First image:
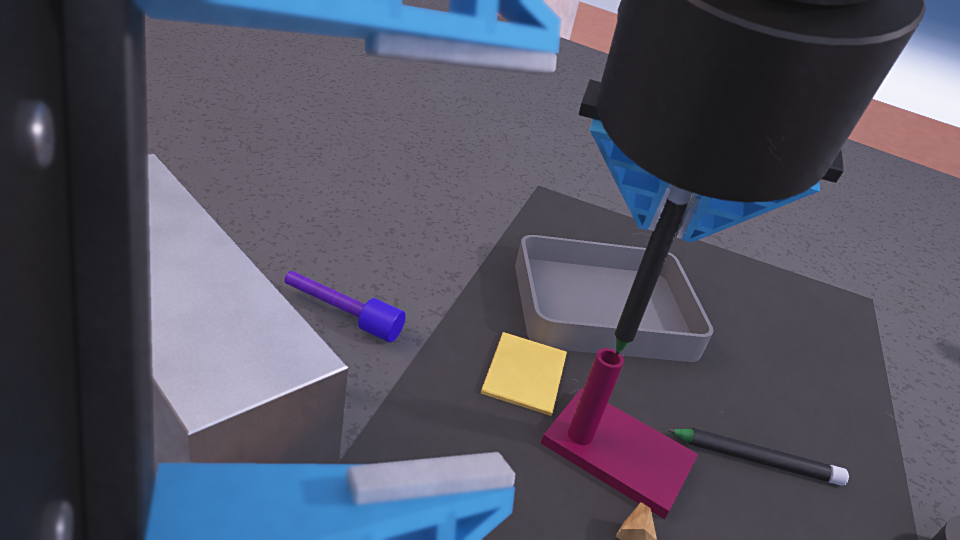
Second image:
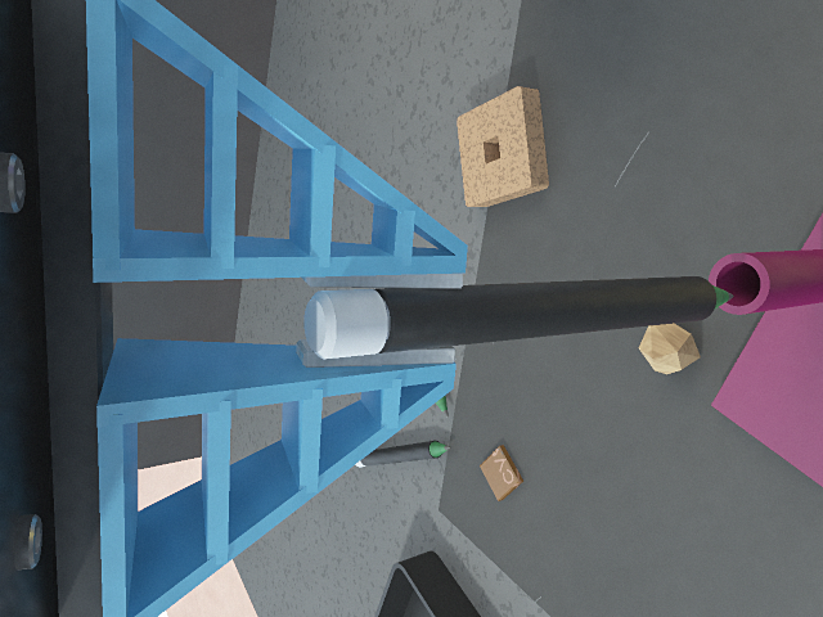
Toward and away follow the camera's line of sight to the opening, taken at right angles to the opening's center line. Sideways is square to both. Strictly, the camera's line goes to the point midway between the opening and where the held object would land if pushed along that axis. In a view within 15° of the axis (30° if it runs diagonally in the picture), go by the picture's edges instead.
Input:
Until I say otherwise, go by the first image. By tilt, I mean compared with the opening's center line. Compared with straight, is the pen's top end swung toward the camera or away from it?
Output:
The top end is swung toward the camera.

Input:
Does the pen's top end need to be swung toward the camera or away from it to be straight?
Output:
The top end needs to be swung away from the camera.

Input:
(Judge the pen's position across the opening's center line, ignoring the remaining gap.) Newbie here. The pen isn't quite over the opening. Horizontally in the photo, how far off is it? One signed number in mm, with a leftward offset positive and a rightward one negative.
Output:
-2.3 mm

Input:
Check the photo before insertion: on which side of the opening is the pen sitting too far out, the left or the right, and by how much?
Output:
The right, 2.3 mm
